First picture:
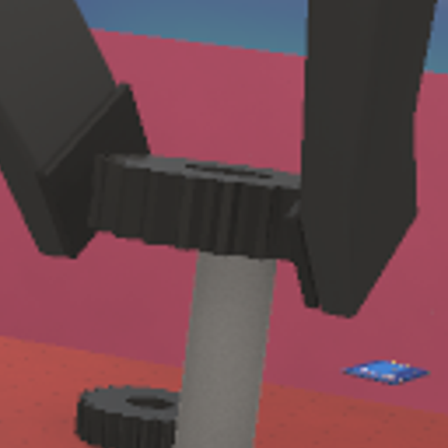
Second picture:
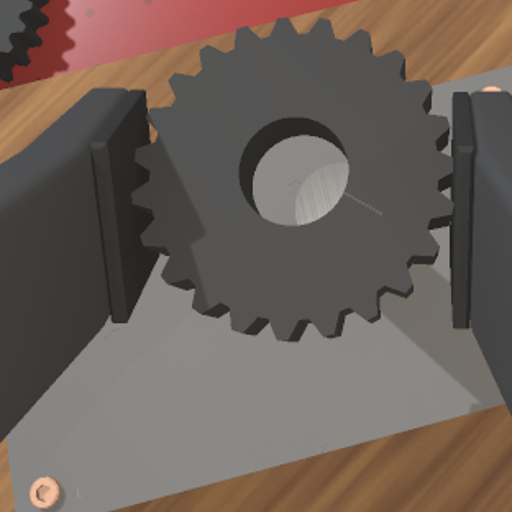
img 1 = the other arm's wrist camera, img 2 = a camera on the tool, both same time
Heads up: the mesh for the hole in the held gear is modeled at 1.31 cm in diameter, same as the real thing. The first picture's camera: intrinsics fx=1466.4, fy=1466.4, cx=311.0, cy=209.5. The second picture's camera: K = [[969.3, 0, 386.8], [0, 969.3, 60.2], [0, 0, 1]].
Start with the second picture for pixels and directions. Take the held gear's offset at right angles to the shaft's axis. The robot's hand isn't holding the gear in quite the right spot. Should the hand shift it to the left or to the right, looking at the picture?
It should shift it to the right.
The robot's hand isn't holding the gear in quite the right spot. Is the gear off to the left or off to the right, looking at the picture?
It's off to the left.
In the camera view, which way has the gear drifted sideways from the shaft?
To the left
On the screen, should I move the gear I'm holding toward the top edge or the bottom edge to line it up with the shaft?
bottom
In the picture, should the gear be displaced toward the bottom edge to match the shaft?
Yes
